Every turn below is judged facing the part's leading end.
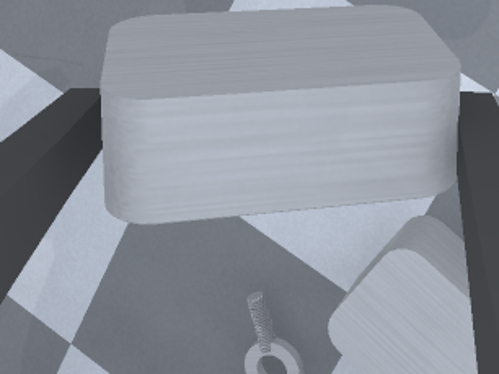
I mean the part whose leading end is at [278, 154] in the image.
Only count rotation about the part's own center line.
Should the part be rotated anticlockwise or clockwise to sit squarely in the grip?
Anticlockwise
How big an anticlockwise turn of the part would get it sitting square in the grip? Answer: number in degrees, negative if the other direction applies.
+14
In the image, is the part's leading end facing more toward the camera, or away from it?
Away
